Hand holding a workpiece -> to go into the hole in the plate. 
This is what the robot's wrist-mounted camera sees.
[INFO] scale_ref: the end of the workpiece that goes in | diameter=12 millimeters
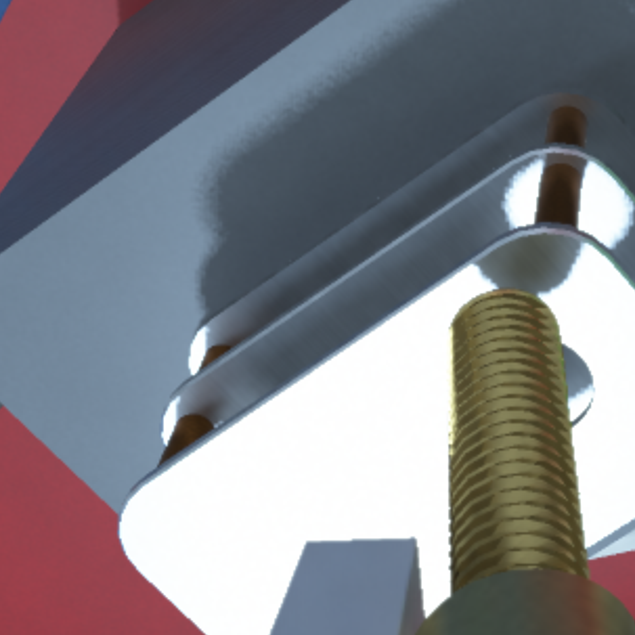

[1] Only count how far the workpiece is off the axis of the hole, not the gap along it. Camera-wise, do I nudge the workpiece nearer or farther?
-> farther
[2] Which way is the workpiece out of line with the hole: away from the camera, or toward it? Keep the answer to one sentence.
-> It is out of line toward the camera.
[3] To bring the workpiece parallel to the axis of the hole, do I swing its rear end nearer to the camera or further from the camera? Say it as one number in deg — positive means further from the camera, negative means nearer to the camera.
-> 1.3
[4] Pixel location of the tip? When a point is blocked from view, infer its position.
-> [503, 335]
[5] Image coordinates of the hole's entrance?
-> [533, 388]
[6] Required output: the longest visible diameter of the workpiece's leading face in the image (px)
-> 113
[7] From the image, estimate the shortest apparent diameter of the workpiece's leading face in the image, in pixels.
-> 96
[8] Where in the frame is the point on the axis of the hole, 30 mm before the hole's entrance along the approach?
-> [511, 580]
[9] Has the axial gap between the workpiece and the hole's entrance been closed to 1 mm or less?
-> no
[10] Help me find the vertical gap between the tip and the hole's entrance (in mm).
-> 7.2
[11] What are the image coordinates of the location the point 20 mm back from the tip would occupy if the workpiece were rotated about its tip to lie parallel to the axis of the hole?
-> [485, 458]
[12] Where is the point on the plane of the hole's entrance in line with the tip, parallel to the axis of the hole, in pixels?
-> [509, 297]
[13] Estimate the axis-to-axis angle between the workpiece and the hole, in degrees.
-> 6.9
